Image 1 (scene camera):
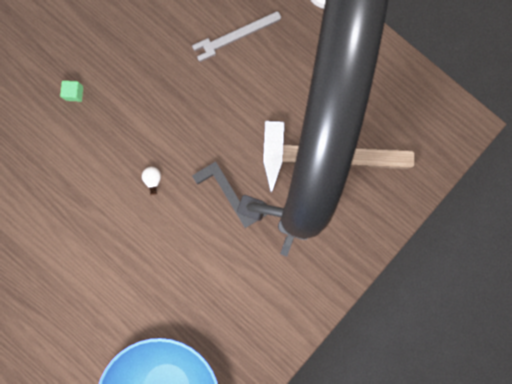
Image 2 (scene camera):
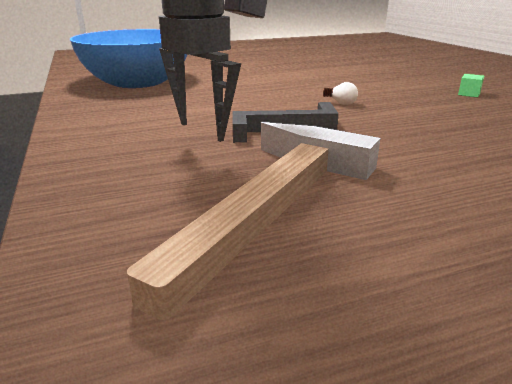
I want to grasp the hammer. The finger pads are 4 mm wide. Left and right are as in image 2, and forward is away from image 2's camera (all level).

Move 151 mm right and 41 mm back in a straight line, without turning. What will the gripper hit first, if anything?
The hammer
